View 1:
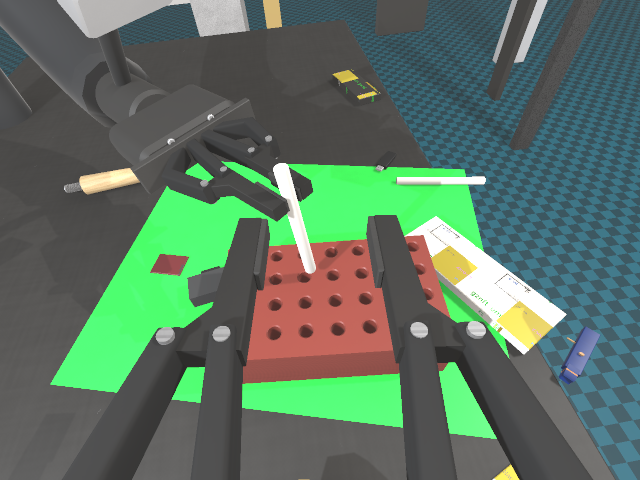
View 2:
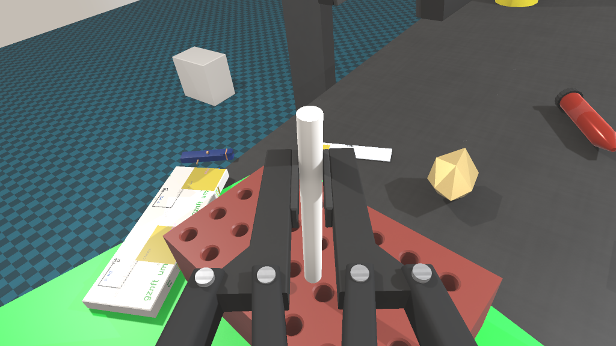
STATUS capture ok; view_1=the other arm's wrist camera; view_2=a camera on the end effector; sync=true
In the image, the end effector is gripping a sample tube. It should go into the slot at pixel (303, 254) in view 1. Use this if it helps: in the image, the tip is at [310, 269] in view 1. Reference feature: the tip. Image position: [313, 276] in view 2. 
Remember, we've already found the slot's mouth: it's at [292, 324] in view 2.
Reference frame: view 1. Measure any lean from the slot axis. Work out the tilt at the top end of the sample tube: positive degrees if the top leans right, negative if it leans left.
-6°

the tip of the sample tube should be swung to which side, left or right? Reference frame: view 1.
left

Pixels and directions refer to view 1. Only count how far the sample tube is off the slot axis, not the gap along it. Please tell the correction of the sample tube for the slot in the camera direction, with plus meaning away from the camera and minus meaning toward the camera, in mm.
+21.9 mm

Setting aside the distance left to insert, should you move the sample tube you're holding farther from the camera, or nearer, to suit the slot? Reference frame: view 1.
Farther

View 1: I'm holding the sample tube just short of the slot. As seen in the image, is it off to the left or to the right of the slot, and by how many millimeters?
To the right, 3.8 mm

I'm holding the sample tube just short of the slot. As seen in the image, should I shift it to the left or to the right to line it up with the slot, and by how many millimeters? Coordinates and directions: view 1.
To the left, 3.8 mm
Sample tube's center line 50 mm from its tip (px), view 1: [297, 225]
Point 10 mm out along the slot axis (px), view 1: [302, 246]
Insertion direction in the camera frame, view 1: [0.06, 0.64, 0.77]
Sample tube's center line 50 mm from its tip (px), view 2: [311, 209]
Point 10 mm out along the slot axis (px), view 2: [289, 313]
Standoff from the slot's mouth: 0.0089 m
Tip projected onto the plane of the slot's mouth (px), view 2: [314, 286]
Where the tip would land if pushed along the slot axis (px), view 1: [311, 276]

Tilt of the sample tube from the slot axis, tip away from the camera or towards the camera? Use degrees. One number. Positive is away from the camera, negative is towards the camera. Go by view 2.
+5
